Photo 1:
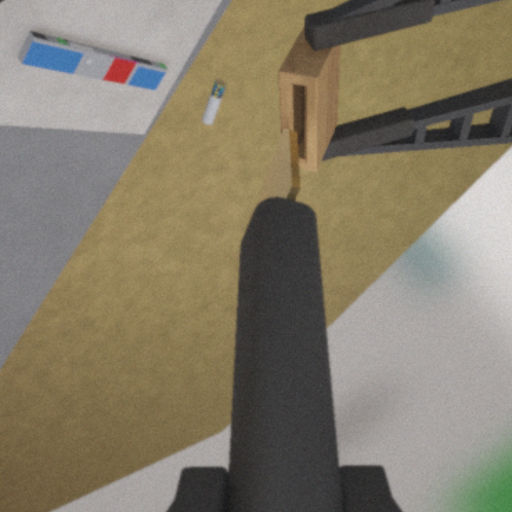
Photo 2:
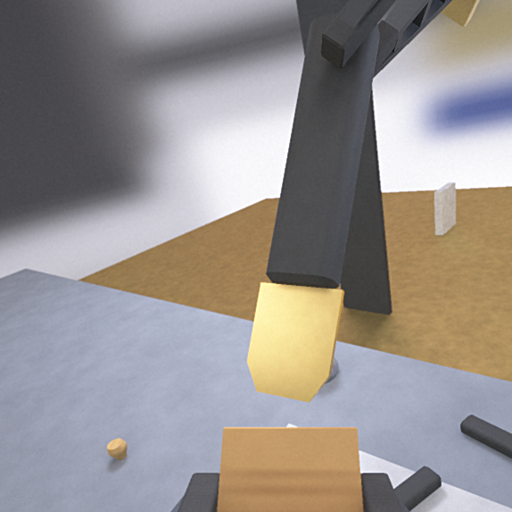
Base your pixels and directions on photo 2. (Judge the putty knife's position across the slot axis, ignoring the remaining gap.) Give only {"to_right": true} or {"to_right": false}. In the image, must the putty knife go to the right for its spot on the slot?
{"to_right": true}
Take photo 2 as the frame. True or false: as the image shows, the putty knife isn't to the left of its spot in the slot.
False
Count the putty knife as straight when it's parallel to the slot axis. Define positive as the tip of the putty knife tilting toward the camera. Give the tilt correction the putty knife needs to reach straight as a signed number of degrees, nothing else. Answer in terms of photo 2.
21
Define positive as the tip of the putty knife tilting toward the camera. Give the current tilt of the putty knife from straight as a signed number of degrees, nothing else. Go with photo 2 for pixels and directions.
-21
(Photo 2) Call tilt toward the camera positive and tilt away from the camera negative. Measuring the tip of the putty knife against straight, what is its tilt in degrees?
-21°
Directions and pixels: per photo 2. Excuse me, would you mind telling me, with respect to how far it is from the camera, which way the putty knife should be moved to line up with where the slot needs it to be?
Nearer the camera
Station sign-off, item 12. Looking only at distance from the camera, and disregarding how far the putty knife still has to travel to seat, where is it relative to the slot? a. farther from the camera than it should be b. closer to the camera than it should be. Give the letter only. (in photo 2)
a
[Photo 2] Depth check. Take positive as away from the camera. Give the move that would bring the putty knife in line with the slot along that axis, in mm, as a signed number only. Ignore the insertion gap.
-3
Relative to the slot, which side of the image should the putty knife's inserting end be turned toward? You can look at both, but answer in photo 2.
Right
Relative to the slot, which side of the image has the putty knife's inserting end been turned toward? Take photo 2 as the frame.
Left
